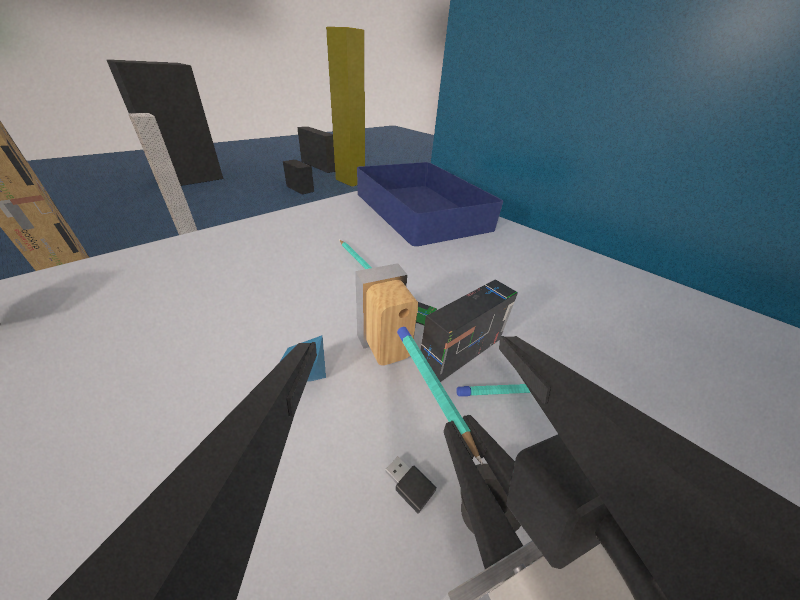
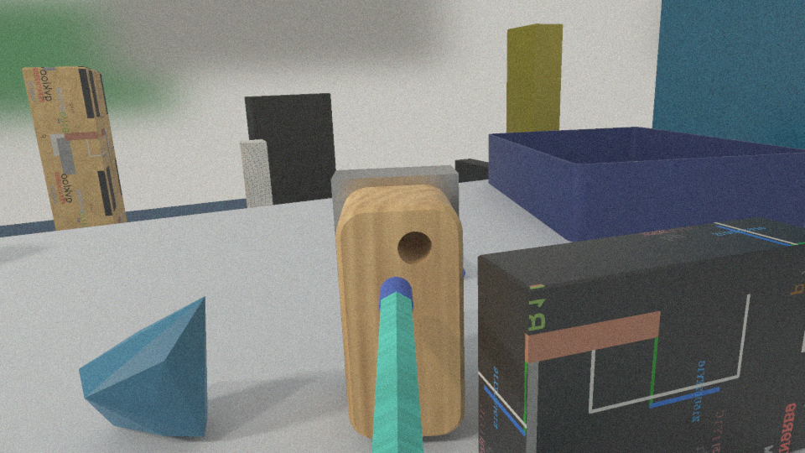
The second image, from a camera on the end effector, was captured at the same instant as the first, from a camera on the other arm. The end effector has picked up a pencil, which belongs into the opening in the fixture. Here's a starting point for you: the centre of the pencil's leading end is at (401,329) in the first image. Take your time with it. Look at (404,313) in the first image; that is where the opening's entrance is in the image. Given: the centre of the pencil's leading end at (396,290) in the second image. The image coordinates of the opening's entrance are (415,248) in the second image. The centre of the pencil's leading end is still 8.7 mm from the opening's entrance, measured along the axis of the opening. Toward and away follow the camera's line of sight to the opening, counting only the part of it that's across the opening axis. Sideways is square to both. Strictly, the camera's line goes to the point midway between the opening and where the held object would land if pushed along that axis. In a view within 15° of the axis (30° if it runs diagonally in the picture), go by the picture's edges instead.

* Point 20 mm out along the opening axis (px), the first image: (415,329)
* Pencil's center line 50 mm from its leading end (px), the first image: (431,379)
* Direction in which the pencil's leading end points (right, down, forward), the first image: [-0.40, -0.60, 0.70]
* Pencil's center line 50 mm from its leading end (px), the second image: (397,405)
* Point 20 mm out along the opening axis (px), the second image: (420,273)
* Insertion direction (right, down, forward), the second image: [-0.04, -0.25, 0.97]
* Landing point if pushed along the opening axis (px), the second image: (395,278)
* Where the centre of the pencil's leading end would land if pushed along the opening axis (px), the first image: (396,322)

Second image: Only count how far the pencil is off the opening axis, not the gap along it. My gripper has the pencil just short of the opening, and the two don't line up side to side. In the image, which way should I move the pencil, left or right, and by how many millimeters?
Right, 6.4 mm

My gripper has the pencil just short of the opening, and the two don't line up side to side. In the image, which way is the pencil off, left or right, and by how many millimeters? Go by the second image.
Left, 6.4 mm

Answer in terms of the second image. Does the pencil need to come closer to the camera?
Yes.

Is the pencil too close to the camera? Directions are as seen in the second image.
No.
